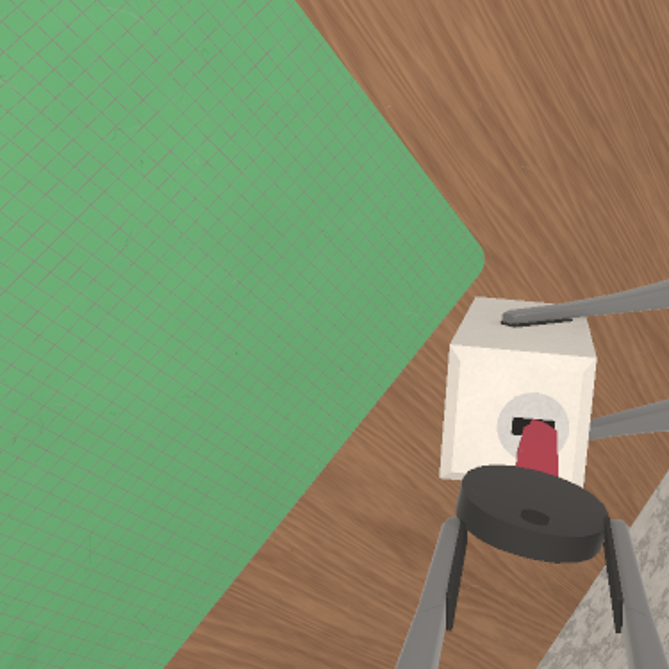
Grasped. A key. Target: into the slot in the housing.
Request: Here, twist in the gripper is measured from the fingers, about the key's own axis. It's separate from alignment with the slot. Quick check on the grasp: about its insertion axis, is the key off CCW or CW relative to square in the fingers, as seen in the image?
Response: CW

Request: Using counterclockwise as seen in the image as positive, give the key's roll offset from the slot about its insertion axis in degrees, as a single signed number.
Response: -9.1

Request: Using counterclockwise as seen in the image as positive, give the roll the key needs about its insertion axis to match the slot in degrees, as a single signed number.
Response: 9.1

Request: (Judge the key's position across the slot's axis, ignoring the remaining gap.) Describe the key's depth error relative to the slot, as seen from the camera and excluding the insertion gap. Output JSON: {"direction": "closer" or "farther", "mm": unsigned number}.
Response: {"direction": "closer", "mm": 1.7}
